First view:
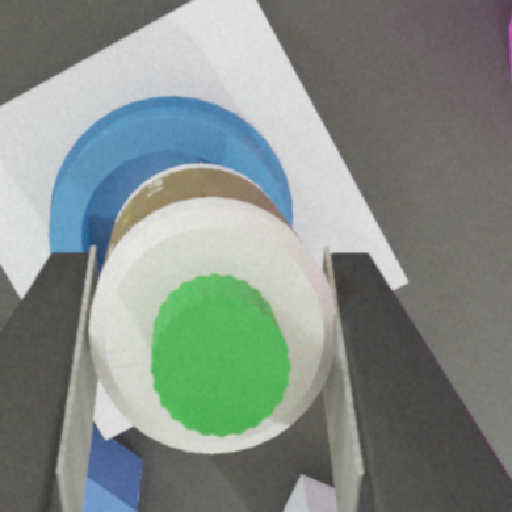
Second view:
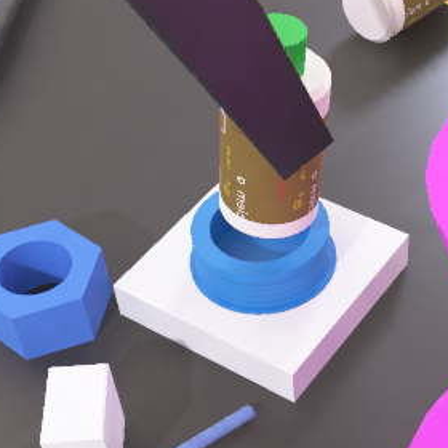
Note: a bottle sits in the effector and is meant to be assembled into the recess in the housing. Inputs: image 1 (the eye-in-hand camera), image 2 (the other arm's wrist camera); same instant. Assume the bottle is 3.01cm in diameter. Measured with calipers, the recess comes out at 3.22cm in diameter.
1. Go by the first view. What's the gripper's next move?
Tilt the bottle's rear end 2 deg to the left and 6 deg further from the camera, pivoting on its leading end. Shift the bottle 5.5 mm to the left and 1.7 mm further from the camera. Then guide it straight in.
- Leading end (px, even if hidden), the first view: [198, 249]
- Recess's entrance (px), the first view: [168, 237]
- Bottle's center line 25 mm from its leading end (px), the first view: [205, 284]
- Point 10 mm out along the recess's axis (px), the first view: [166, 253]
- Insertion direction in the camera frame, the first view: [0.00, -0.13, 0.99]
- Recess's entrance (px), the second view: [259, 225]
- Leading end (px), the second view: [268, 208]
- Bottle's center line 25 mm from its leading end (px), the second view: [272, 144]
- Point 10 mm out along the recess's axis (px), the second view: [257, 202]
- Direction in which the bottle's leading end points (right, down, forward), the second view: [-0.08, 0.62, 0.78]
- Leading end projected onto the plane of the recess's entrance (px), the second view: [271, 235]
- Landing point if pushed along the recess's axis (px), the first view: [199, 231]
